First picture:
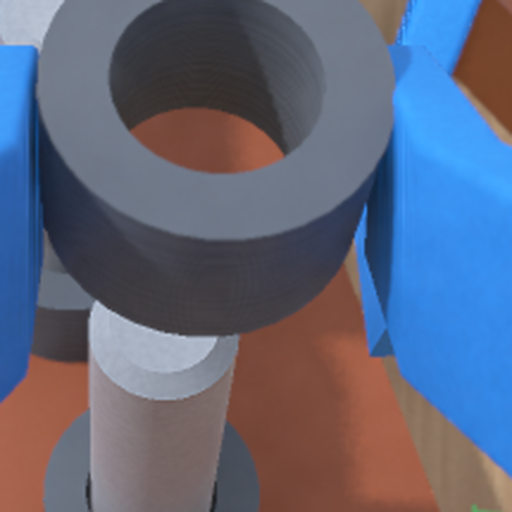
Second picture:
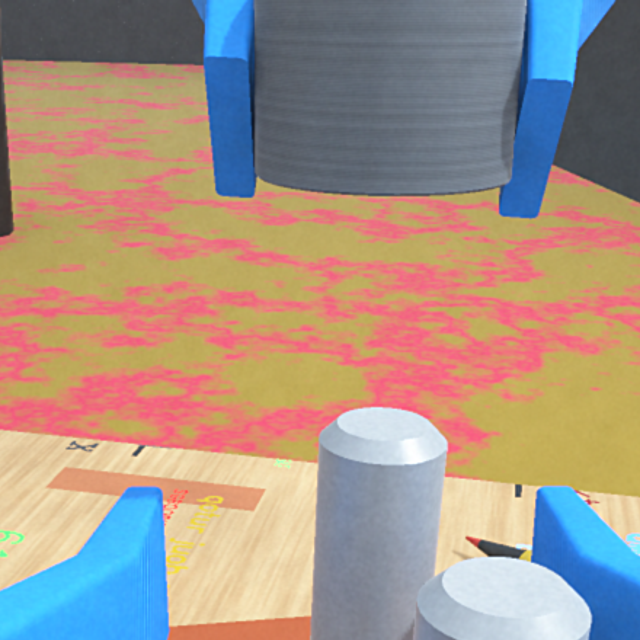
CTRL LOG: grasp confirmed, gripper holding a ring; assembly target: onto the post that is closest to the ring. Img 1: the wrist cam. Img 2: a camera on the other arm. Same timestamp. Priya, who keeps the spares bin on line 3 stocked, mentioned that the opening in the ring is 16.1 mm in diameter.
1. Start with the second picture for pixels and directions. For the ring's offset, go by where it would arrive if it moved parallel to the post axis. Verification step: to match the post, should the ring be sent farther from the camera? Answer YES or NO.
NO

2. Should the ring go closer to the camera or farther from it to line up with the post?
Closer

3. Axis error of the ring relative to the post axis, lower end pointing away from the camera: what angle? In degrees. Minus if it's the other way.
-1

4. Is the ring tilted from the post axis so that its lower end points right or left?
Right

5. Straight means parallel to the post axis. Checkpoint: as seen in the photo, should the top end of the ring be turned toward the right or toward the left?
right

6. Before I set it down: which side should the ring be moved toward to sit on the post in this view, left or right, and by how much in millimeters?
Right, 2 millimeters
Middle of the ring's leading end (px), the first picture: (199, 190)
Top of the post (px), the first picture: (164, 320)
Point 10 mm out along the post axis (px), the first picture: (168, 274)
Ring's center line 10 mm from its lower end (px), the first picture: (209, 129)
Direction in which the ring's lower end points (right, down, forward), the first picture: [-0.05, 0.51, 0.86]
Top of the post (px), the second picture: (384, 423)
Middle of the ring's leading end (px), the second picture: (382, 176)
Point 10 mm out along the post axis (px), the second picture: (390, 338)
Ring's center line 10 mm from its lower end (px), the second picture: (386, 73)
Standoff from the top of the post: 27 mm
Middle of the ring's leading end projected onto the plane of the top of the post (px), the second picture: (367, 420)
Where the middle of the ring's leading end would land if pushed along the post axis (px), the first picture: (185, 328)
